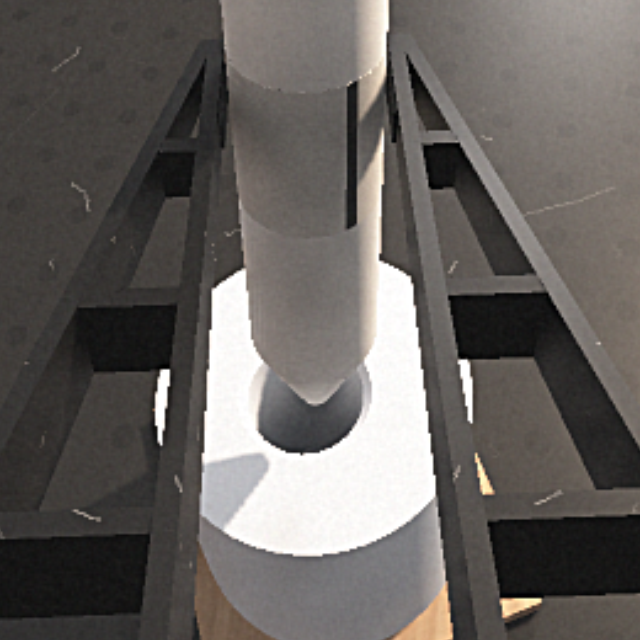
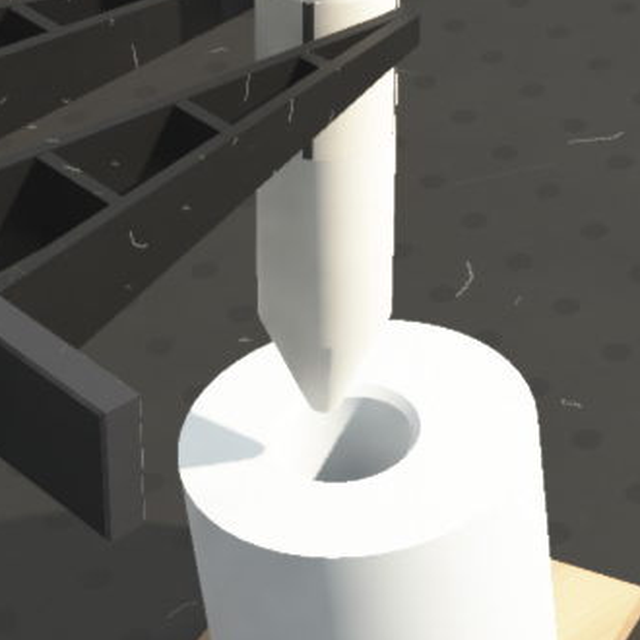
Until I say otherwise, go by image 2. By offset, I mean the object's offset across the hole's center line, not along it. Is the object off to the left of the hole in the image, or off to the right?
It's off to the left.
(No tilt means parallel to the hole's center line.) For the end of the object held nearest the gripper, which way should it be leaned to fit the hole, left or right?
left
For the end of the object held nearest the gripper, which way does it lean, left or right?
right
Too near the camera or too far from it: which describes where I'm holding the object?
Too near the camera.
